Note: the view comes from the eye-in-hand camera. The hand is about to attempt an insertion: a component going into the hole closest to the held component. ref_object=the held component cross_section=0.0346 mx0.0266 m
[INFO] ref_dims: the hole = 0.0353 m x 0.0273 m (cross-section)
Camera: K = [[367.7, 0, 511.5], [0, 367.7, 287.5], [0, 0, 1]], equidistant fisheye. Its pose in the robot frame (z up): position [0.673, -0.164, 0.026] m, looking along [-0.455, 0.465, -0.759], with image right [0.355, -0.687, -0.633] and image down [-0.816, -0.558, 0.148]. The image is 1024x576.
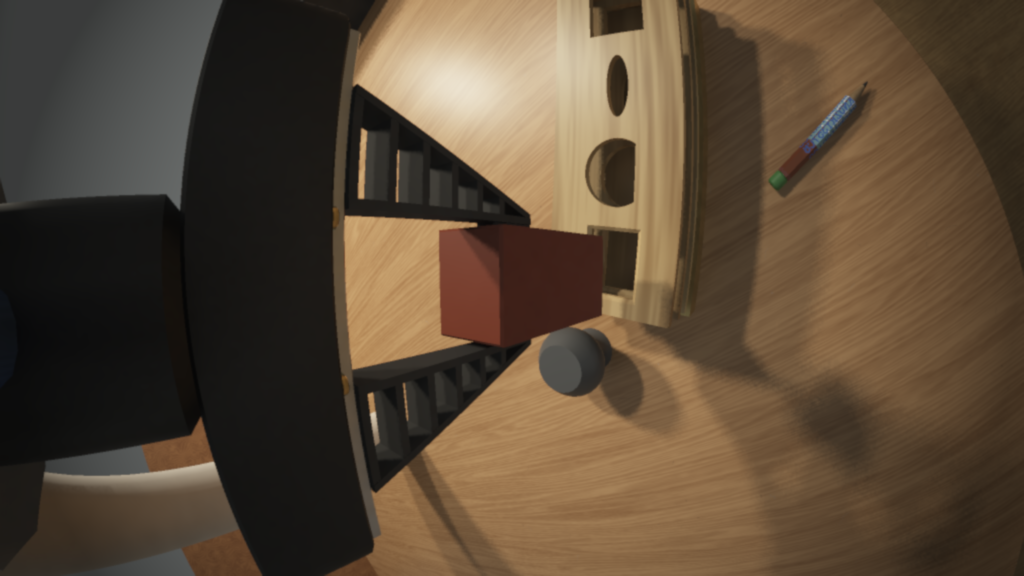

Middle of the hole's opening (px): (610, 263)
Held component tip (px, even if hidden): (576, 275)
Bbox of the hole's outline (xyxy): [586, 228, 637, 300]
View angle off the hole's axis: 25°
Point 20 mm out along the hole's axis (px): (594, 267)
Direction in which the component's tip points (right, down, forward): [0.61, -0.07, 0.79]
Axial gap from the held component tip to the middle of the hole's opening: 34.7 mm
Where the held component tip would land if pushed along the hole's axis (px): (608, 267)
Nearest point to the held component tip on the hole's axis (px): (579, 271)
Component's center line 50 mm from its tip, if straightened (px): (504, 292)
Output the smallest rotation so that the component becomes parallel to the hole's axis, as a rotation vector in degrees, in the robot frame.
[1, -5, 0]
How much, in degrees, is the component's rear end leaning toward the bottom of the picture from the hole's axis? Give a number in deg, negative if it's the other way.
-4
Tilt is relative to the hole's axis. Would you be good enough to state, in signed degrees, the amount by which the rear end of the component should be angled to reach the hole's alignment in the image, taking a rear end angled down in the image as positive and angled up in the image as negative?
+4°
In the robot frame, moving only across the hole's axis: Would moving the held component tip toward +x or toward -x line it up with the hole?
+x
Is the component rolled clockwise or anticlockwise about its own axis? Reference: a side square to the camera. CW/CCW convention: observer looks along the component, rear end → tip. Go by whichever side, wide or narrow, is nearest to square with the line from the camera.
Clockwise
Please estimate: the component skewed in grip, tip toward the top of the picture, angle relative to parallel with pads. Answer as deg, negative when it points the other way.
0
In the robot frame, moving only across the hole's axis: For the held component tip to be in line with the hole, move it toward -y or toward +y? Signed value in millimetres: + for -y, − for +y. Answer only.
0.4
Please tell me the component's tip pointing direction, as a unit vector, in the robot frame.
[-0.09, -0.01, -1.00]
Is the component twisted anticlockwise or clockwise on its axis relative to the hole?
Anticlockwise
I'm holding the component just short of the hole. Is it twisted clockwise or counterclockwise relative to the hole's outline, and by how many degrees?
Counterclockwise, 7 degrees.
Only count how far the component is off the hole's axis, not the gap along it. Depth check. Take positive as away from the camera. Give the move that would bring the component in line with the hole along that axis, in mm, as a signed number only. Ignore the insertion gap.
-2.0
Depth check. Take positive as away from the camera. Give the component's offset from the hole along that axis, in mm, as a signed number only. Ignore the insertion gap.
+2.0
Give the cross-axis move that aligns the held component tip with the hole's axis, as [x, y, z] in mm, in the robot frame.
[2.5, -0.4, 0.0]
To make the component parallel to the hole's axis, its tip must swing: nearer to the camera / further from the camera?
Nearer
